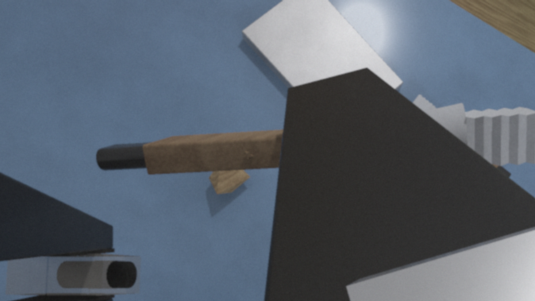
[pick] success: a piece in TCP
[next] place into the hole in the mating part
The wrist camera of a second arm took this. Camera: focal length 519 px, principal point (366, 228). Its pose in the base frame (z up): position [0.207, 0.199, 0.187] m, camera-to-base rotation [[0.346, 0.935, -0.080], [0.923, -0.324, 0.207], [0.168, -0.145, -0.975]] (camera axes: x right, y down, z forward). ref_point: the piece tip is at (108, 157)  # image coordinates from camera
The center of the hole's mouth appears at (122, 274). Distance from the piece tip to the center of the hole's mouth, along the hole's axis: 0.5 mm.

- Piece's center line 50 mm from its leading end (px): (330, 144)
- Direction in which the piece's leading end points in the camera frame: [-1.00, 0.04, 0.08]
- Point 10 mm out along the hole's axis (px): (162, 274)
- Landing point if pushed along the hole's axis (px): (106, 157)
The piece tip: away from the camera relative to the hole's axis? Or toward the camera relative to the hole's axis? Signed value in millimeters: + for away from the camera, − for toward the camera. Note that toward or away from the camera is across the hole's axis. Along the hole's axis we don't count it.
-4.2
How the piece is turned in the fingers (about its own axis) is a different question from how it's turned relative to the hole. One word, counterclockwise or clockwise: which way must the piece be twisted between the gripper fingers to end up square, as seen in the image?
counterclockwise
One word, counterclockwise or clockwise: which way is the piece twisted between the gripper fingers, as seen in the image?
clockwise
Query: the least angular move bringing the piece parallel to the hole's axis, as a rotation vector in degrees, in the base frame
[3, -1, -2]
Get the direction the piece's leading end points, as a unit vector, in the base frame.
[-0.31, -0.92, -0.25]
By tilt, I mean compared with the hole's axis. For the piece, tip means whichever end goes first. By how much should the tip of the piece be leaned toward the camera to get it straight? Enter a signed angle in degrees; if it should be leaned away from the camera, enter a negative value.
-4°
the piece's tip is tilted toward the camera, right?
yes
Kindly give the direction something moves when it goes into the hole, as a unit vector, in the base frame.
[-0.34, -0.89, -0.31]
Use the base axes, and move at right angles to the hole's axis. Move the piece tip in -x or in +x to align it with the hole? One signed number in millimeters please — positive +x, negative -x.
+24.8
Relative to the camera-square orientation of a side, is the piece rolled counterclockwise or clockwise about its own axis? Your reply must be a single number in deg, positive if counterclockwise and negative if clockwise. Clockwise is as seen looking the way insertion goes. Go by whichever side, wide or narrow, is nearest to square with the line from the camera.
+8
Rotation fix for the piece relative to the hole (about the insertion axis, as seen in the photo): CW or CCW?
CW
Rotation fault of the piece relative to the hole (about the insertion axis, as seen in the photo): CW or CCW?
CCW
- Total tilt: 4 degrees
